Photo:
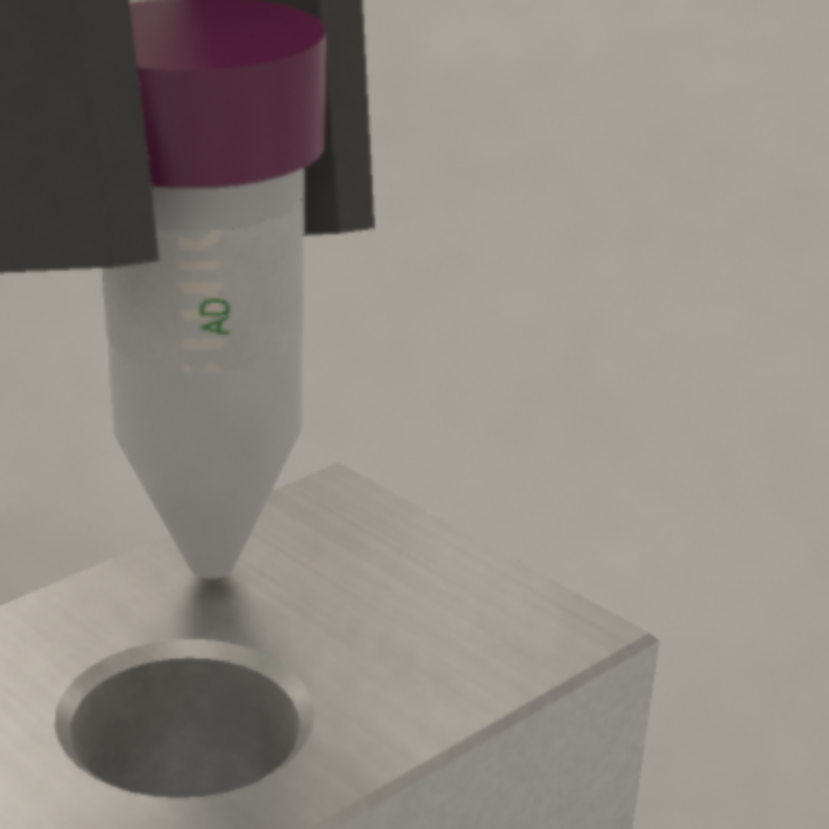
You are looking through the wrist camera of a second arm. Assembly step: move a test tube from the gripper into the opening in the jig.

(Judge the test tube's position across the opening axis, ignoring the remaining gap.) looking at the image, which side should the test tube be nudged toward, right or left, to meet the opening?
left

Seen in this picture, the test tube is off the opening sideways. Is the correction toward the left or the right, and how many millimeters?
Toward the left, 3.3 mm

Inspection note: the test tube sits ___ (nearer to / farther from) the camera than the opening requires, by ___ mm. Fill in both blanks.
Farther from, 24.8 mm
